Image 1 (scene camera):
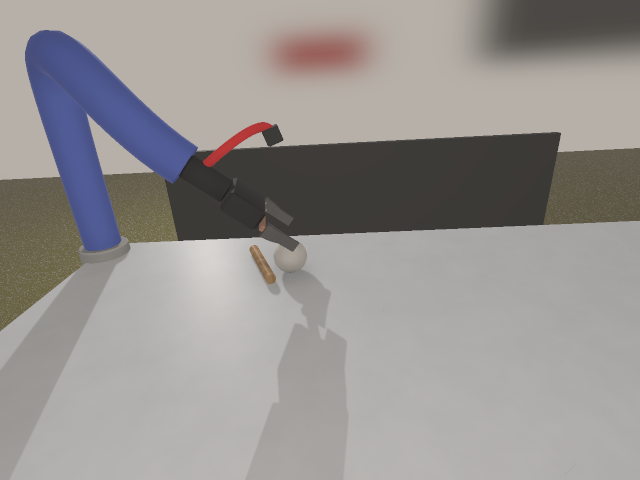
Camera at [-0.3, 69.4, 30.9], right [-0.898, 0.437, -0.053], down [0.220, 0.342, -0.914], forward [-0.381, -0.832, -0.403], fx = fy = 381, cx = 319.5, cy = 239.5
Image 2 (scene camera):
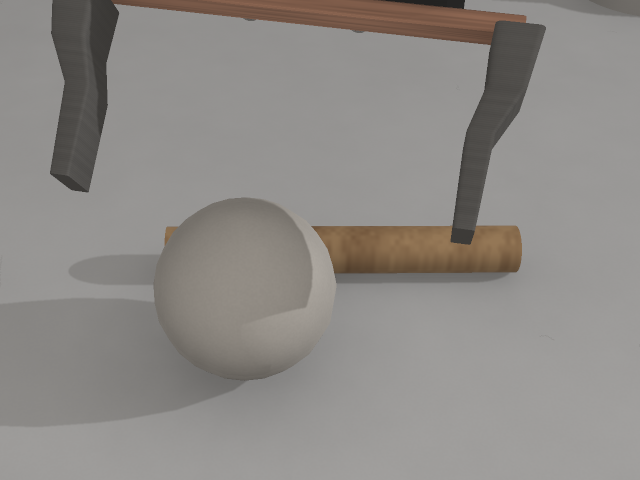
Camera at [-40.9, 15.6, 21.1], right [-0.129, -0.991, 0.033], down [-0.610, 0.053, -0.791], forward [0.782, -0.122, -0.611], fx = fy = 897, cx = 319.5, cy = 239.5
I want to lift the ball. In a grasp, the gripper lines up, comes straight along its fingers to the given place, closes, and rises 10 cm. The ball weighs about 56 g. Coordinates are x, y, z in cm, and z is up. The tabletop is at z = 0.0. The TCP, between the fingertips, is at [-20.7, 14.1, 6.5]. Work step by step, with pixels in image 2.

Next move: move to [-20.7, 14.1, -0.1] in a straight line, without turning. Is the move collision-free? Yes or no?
Path of the gripper's tip: [260, 209] to [262, 376]
Height above the table: 6.5 cm to -0.1 cm
After 5.9 cm, a finger hits the table at [109, 337].
Answer: No
